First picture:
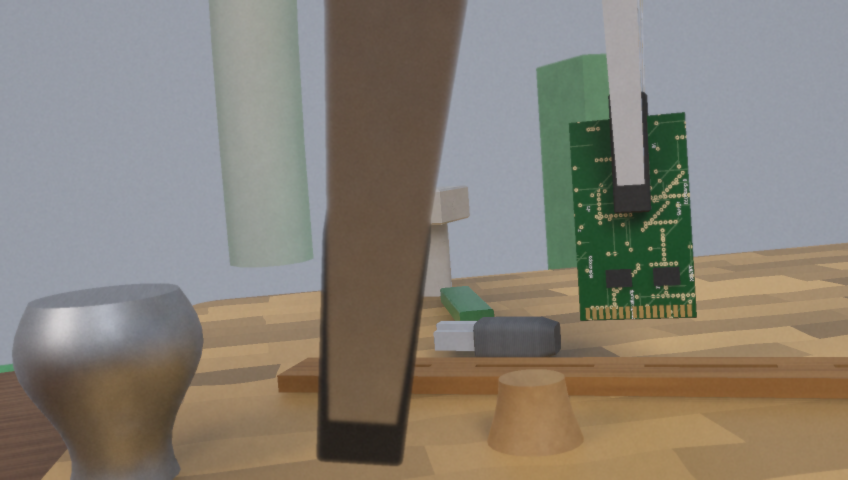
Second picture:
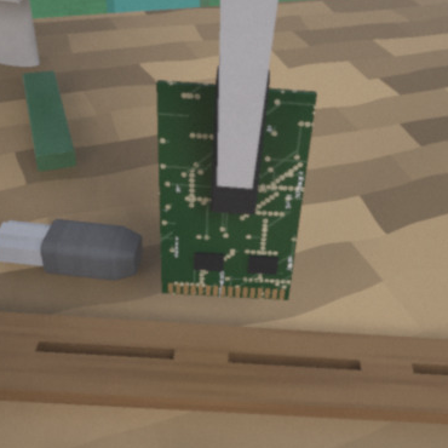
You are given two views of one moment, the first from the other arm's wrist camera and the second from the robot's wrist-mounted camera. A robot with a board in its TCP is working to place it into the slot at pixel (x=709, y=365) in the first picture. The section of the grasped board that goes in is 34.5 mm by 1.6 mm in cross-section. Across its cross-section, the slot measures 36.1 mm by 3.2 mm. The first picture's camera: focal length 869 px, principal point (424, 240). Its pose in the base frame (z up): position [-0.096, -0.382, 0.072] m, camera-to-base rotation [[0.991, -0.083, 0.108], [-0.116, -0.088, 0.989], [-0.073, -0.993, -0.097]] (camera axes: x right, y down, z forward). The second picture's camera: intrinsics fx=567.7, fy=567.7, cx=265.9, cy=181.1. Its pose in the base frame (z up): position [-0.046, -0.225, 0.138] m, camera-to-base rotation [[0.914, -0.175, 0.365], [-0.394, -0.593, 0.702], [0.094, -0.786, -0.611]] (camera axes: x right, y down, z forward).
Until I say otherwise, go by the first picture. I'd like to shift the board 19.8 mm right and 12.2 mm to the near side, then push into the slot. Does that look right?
No. Swing the board's rear end 5 degrees to the near side, pivoting on its lower end. Then make that move, and slide it straight in.
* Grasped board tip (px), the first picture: (637, 319)
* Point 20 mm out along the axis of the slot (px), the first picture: (706, 296)
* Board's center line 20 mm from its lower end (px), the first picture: (633, 253)
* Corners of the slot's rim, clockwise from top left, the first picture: (644, 364), (776, 364), (778, 367), (644, 367)
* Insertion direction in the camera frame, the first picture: [0.07, 0.99, 0.10]
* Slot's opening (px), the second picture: (294, 361)
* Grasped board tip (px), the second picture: (225, 295)
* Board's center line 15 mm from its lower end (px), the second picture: (228, 252)
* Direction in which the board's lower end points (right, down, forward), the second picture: [-0.08, 0.84, 0.54]
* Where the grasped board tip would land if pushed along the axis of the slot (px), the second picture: (223, 321)
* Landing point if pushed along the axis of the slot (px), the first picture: (639, 356)
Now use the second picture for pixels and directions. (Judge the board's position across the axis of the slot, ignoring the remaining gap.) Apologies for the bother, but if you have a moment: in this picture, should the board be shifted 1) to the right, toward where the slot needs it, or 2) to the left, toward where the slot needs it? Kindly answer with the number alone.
1
